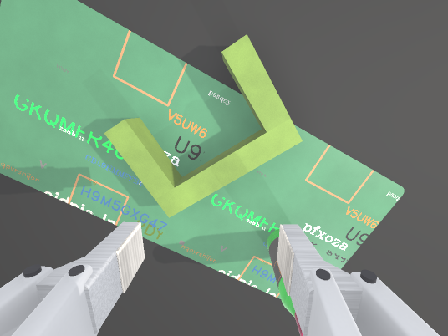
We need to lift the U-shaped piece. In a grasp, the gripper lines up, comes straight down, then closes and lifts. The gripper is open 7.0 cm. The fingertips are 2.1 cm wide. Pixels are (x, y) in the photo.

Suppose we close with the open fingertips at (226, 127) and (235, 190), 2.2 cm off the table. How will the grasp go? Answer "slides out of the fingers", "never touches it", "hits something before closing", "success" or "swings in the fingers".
success
